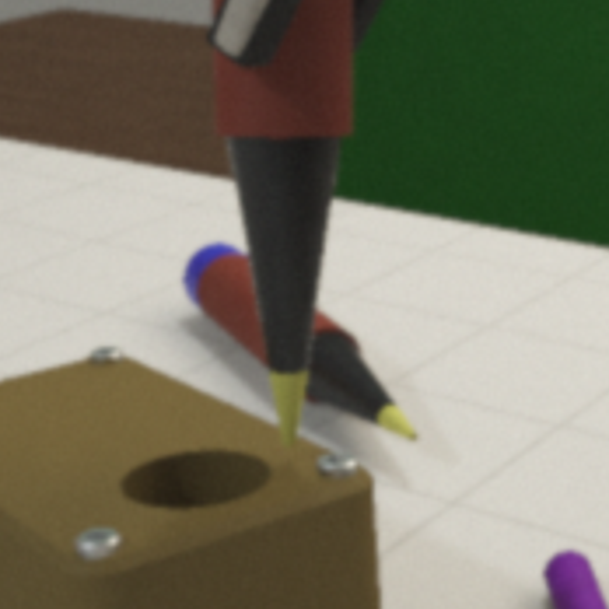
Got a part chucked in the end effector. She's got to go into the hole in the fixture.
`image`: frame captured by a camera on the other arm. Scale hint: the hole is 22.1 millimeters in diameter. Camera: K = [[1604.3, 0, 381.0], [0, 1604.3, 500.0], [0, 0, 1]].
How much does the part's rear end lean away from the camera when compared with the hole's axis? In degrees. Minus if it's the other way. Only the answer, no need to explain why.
7

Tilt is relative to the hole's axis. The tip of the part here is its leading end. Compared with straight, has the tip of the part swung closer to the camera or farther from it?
closer

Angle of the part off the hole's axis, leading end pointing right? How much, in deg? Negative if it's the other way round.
-4

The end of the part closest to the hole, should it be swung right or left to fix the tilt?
It should be swung right.

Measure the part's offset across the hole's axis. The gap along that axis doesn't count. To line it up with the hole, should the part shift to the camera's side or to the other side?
the camera's side

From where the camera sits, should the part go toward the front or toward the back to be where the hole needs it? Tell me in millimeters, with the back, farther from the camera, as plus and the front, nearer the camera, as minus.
-3.1 mm

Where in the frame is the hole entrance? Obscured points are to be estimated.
(196, 478)

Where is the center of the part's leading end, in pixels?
(289, 445)

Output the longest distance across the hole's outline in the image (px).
152

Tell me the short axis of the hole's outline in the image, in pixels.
56

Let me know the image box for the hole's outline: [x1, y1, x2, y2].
[120, 450, 271, 508]

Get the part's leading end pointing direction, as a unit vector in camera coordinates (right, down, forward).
[0.00, 0.96, 0.27]

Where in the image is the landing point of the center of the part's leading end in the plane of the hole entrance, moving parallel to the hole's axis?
(290, 461)

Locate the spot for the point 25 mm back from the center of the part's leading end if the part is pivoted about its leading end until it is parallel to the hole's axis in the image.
(275, 280)
